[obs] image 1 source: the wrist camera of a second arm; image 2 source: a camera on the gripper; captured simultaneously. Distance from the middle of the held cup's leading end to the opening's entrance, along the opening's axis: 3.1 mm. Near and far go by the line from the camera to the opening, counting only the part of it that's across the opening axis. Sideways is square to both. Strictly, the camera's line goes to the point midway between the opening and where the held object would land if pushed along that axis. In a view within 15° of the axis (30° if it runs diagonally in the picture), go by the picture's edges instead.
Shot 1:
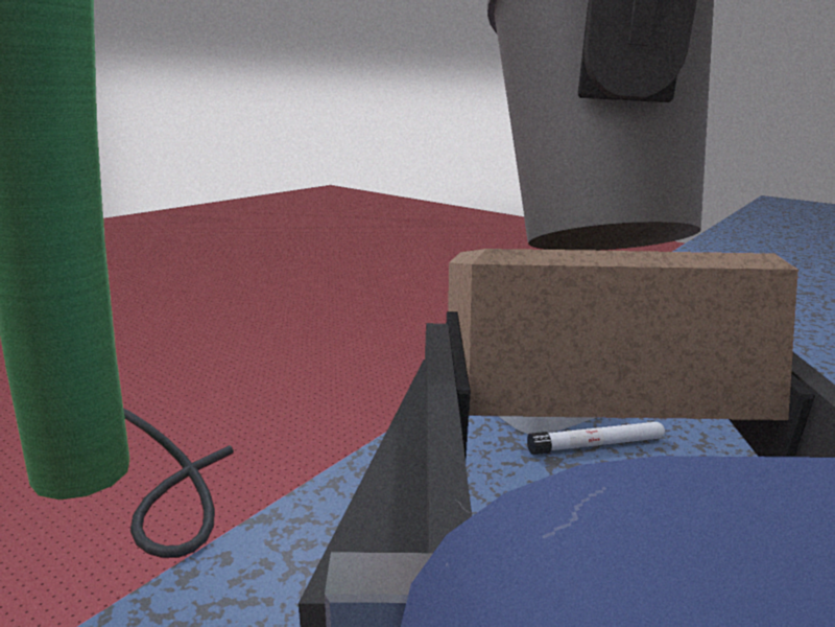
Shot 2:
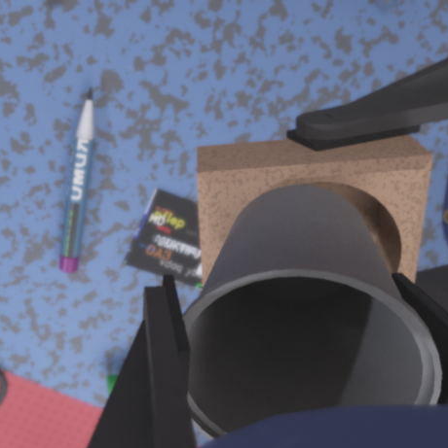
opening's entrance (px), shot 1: (589, 252)
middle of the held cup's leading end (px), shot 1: (611, 238)
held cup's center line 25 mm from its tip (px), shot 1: (605, 118)
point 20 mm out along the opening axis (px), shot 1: (593, 149)
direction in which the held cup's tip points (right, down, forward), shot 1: [0.03, 1.00, -0.05]
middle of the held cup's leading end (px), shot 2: (296, 247)
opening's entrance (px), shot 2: (312, 261)
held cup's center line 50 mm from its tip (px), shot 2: (294, 375)
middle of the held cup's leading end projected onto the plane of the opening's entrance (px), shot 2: (294, 242)
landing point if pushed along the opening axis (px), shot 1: (610, 253)
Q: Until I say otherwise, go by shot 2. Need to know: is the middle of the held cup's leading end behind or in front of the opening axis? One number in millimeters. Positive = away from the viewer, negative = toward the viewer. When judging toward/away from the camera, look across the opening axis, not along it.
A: -7
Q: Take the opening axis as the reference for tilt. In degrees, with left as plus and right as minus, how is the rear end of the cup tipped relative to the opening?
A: +8°
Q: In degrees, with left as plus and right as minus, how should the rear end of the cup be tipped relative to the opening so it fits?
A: -8°
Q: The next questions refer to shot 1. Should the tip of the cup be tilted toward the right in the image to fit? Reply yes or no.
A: no
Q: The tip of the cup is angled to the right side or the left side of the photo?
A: It is angled to the right side.
